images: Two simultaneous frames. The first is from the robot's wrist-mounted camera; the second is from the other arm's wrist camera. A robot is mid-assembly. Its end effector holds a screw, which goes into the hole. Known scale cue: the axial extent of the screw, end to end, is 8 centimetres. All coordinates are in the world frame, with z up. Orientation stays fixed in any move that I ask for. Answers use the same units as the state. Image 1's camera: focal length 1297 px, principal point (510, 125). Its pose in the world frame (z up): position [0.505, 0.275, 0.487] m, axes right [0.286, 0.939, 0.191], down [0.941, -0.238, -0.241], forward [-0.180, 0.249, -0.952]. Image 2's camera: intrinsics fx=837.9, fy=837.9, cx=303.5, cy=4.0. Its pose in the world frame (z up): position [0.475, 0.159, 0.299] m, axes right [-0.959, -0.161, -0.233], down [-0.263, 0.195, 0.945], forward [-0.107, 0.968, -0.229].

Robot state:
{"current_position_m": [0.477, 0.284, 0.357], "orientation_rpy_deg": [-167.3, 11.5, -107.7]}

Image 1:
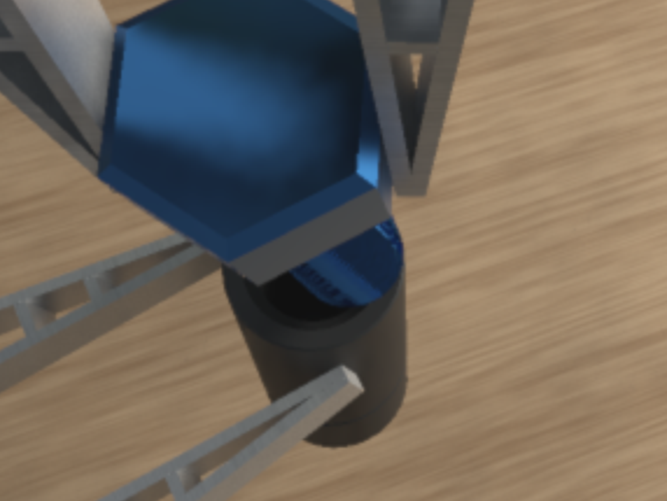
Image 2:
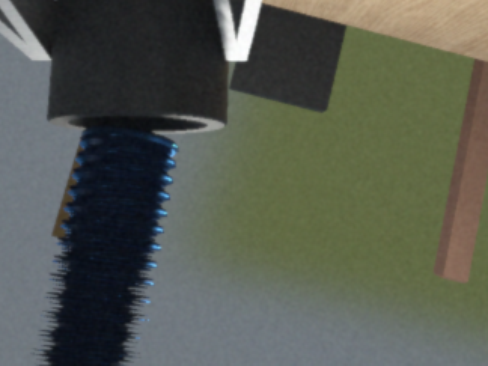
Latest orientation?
[-167.3, 11.5, -107.7]

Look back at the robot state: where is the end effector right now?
[0.477, 0.284, 0.357]
